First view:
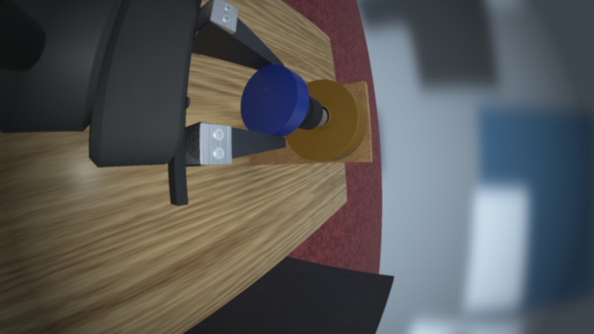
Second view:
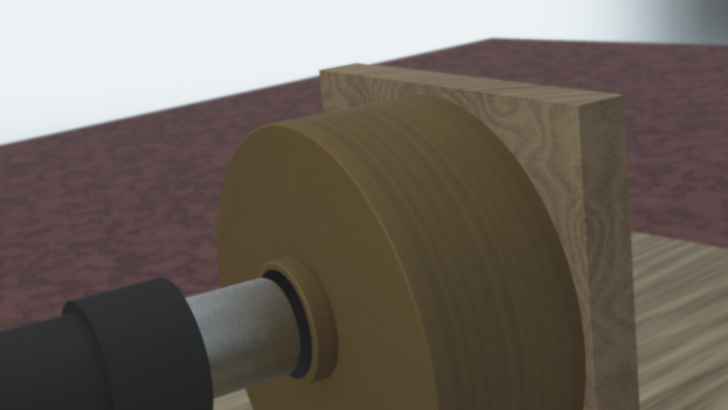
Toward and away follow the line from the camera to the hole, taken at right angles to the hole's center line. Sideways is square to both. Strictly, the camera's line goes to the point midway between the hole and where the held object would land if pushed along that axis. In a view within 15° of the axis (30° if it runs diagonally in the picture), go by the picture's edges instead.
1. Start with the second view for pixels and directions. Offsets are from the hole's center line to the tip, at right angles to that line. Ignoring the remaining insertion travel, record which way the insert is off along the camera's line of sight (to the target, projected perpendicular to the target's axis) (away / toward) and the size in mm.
Toward, 2 mm
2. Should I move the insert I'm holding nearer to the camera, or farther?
I should move it farther.
